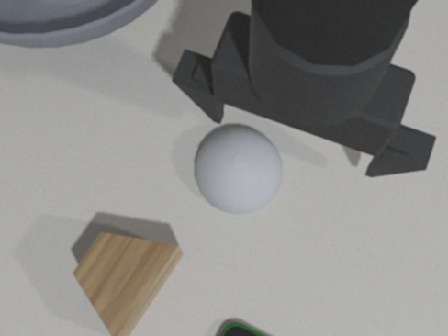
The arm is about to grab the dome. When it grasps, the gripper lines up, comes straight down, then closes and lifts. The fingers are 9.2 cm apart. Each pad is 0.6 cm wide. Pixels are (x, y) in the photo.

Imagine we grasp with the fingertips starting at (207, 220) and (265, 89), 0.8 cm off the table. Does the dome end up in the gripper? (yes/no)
yes
